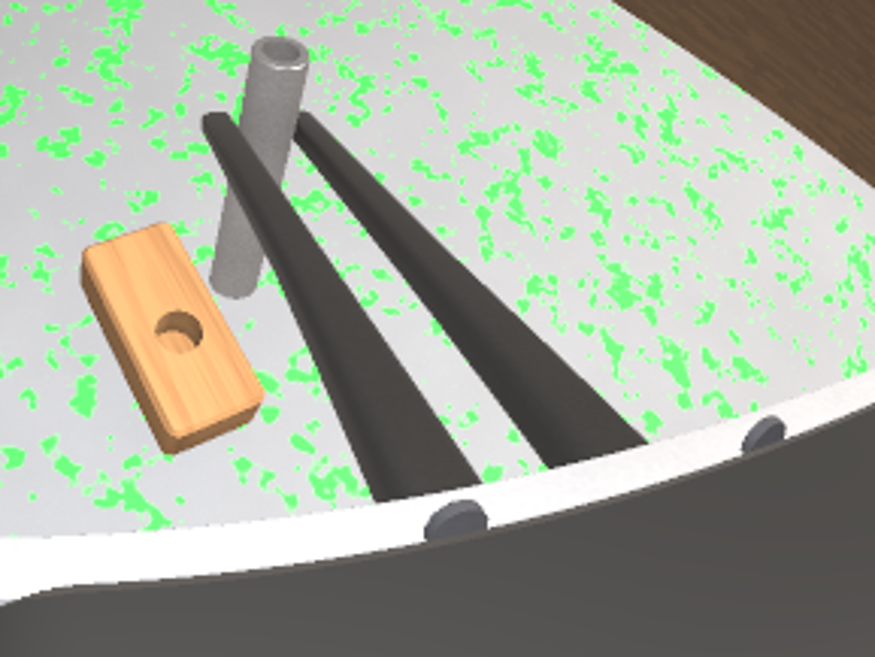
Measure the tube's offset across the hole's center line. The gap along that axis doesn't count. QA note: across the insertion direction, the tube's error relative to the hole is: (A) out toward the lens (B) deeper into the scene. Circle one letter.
B

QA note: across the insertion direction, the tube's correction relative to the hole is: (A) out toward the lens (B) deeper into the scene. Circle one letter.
A

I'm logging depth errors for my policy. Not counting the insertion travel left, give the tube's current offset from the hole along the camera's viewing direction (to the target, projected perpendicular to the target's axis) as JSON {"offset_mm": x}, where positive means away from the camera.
{"offset_mm": 9}

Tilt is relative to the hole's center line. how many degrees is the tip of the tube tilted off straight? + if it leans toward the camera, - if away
+11°

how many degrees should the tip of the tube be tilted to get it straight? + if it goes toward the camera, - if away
-11°

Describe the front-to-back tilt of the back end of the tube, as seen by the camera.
Leaning away from the camera

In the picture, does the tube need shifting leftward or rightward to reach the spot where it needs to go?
It needs shifting leftward.

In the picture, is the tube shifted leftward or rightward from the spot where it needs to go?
It's shifted rightward.

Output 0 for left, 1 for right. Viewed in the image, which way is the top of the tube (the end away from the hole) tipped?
0

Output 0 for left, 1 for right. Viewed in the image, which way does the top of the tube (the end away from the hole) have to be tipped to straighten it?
1
